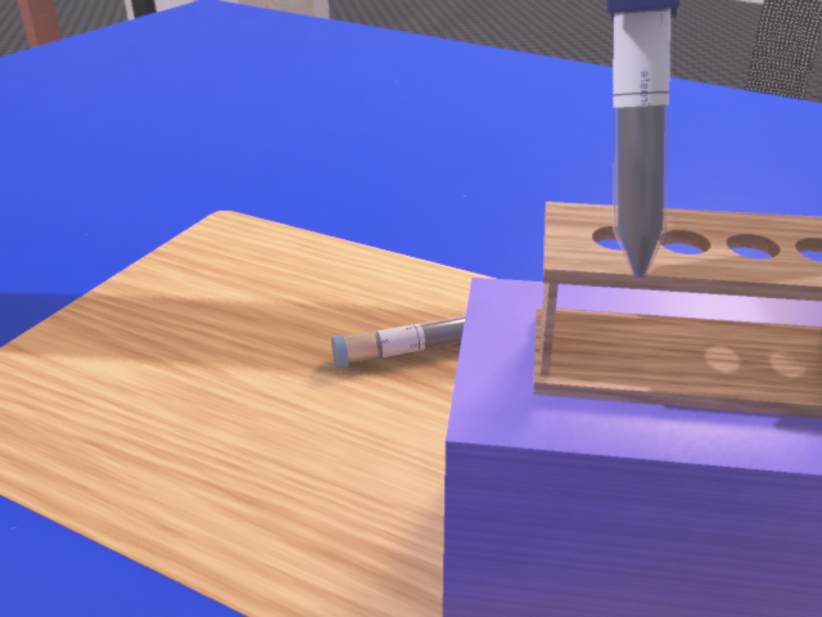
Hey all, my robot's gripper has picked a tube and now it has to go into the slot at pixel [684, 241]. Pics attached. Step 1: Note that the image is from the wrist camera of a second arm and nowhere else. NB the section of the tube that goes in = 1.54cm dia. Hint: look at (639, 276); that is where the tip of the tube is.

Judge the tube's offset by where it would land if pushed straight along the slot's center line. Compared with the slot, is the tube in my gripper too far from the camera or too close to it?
It's too close to the camera.

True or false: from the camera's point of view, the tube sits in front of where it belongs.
True

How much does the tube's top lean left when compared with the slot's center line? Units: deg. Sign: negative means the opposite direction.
9

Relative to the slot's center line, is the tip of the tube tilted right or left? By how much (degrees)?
right, 9 degrees

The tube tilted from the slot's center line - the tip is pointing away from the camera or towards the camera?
towards

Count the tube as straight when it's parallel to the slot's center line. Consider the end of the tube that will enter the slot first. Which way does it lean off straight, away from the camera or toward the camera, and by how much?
Toward the camera, 19°

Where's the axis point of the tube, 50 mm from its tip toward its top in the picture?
(641, 106)

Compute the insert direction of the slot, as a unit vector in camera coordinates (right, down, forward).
[0.01, 0.83, 0.55]

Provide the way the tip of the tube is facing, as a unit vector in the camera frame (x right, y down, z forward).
[0.05, 0.98, 0.21]

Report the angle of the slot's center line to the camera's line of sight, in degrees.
62 degrees

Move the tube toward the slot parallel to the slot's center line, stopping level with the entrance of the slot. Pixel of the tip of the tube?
(638, 282)
